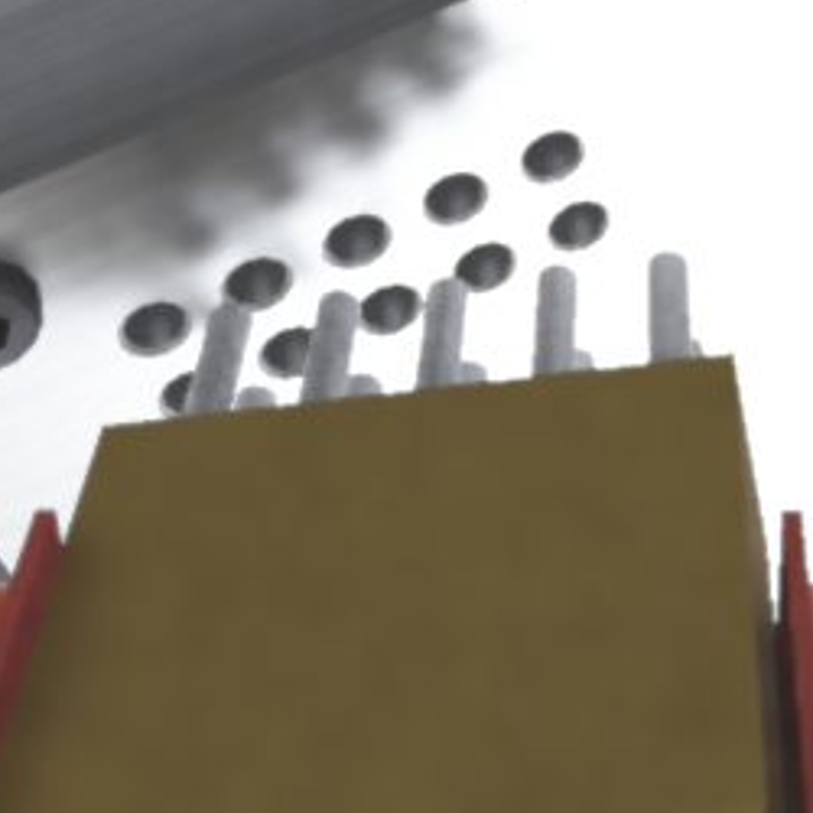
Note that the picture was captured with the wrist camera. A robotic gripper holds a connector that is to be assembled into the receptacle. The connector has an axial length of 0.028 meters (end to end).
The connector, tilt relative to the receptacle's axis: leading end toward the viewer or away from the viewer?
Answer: away
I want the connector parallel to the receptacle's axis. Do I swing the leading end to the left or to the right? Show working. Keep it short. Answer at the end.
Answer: Leading end at (458, 334)
20 mm back along its center line: (412, 744)
If it were straight, that would be at (581, 738)
The difference has a component of 166.0 px to the left
At about 28.06 px/mm, that's 166.0 / 28.06 = 5.9 mm
Its back end leans asin(5.9 / 20) = 17° that way, so its leading end points to the right
So: left
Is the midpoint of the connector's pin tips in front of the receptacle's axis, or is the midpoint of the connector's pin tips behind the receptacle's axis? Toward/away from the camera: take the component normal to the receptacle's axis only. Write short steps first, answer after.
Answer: Leading end at (458, 334), receptacle at (373, 276)
Gap along the axis ≈ 5.9 mm
Pushed straight in, it lands at (431, 244)
Its miss has a component of 12.0 px toward the viewer
Scale that way ≈ 14.81 px/mm
Offset = 12.0 / 14.81 = 0.8 mm
So: in front
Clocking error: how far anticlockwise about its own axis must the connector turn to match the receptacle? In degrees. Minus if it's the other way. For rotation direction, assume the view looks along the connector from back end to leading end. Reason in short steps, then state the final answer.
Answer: Across its leading end, its midline runs from (225, 362) to (695, 306)
Matched to the receptacle, that would run from (232, 381) to (690, 286)
So it's rolled about 6° clockwise
So: 6
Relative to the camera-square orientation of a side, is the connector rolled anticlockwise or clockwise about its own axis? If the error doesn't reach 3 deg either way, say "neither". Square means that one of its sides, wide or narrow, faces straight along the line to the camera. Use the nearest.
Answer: anticlockwise
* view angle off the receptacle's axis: 46 deg
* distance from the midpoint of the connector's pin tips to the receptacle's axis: 3.2 mm
